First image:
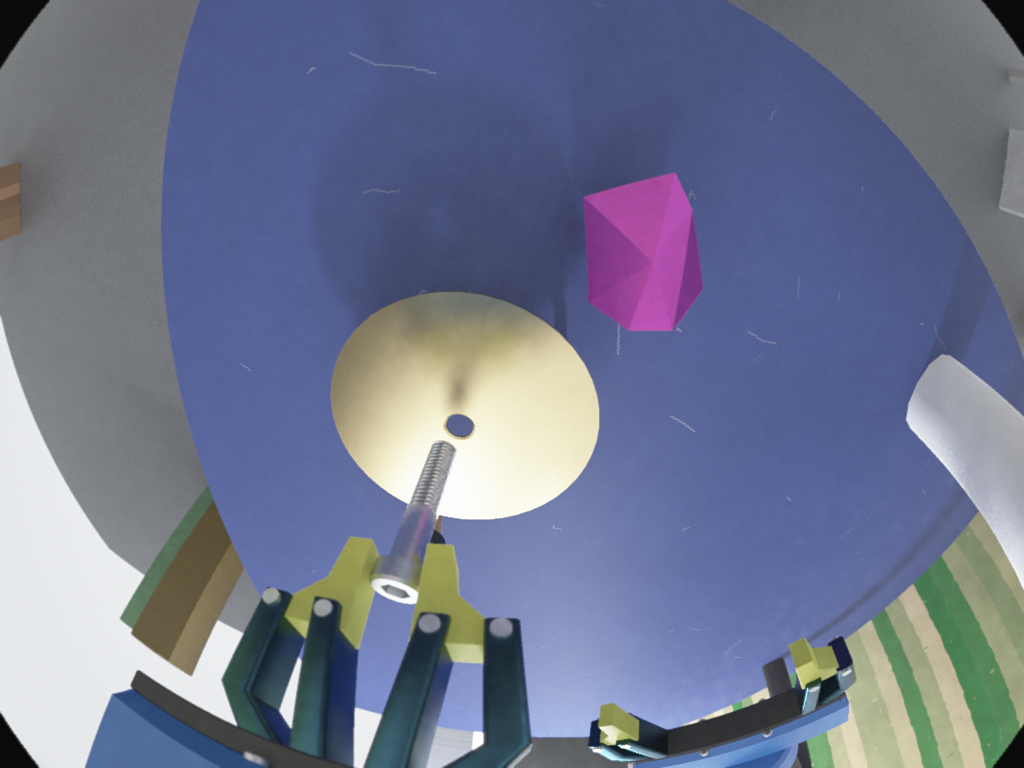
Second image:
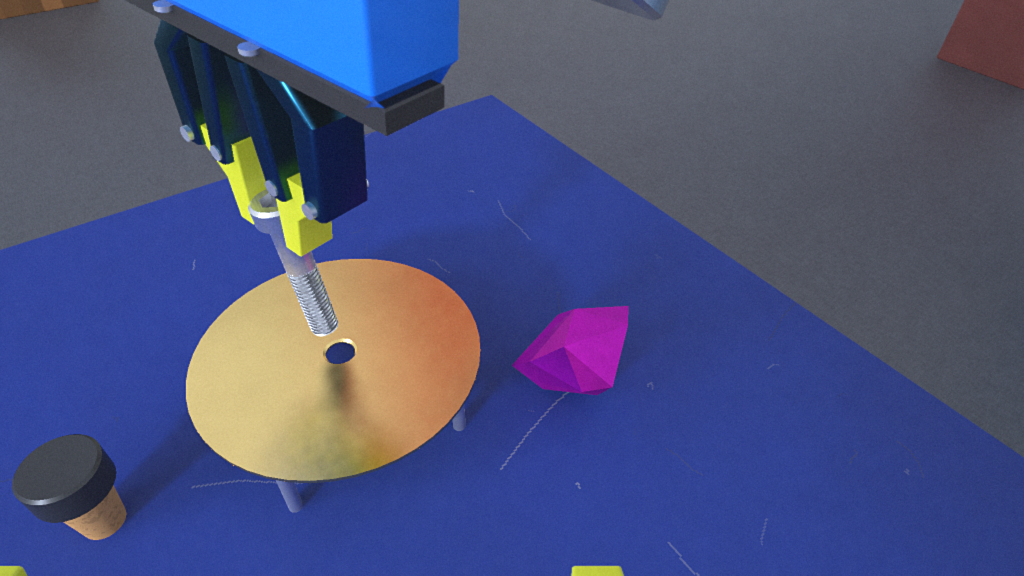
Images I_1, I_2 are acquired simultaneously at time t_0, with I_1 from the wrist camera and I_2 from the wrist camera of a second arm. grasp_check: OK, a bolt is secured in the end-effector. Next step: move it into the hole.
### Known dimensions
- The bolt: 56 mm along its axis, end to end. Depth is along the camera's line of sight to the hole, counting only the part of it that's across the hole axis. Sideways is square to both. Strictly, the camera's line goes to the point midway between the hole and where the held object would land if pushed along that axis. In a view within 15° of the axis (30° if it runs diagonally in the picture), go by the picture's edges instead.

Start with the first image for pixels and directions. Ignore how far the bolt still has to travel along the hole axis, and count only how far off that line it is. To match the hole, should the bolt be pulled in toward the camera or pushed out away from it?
Pulled in
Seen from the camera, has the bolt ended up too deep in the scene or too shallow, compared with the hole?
Too deep
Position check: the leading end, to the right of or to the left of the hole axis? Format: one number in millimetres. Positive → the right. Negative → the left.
-3.0
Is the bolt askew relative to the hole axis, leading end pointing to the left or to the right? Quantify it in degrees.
right, 3°
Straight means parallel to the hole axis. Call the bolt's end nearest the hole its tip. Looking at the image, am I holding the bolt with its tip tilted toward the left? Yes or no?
No
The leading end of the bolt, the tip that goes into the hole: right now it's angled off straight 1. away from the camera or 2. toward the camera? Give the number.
2
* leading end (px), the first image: (444, 449)
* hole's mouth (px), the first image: (459, 427)
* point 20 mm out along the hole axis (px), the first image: (449, 462)
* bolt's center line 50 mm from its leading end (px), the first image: (401, 573)
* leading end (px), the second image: (325, 326)
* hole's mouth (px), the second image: (340, 351)
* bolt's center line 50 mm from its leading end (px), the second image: (279, 215)
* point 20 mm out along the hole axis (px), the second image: (330, 313)
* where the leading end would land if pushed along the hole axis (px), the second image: (331, 348)
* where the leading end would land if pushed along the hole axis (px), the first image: (450, 429)
